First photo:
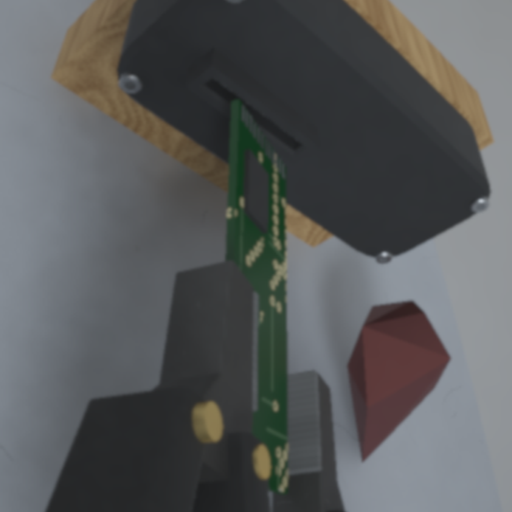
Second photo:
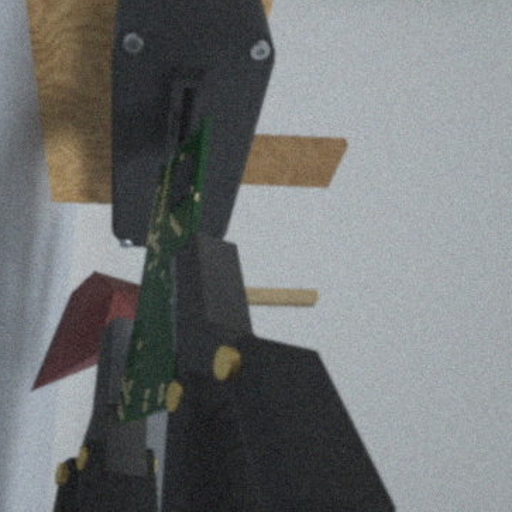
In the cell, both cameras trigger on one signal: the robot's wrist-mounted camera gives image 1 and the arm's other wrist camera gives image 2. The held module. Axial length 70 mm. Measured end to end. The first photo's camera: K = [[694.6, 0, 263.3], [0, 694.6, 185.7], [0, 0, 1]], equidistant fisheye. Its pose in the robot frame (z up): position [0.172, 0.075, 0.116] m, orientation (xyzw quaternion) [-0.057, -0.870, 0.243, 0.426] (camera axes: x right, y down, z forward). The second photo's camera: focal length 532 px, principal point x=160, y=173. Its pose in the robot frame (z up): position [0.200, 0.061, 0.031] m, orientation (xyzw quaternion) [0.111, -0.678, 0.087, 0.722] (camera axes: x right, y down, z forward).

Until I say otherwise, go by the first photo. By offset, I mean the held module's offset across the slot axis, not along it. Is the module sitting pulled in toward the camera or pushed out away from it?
Pushed out away from the camera, 0.9 mm.
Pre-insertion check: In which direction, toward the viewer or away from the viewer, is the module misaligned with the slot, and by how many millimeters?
Away from the viewer, 0.9 mm
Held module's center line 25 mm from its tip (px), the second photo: x=172, y=220
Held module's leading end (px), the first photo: x=260, y=135
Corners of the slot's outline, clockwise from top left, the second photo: x=184, y=89, x=194, y=89, x=183, y=160, x=175, y=160
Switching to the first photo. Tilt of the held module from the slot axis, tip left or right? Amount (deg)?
1° right
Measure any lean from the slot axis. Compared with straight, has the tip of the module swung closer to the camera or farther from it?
closer
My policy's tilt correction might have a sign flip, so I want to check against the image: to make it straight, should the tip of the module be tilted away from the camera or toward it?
The tip should be tilted away from the camera.
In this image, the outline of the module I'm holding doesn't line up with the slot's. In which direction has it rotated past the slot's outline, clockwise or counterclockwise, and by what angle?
Clockwise, 23°.
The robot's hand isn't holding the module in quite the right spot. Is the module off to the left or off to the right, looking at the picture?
It's off to the right.
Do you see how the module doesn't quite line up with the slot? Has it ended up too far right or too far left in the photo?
It's ended up too far right.
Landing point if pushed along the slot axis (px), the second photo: x=184, y=130
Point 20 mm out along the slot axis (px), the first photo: x=255, y=189
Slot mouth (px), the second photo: x=184, y=127
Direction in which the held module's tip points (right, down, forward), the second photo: [0.14, -0.81, 0.57]
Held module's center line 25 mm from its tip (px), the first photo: x=259, y=244
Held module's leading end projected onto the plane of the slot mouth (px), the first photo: x=260, y=121
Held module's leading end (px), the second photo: x=184, y=141
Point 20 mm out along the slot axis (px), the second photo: x=187, y=182
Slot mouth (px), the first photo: x=255, y=118
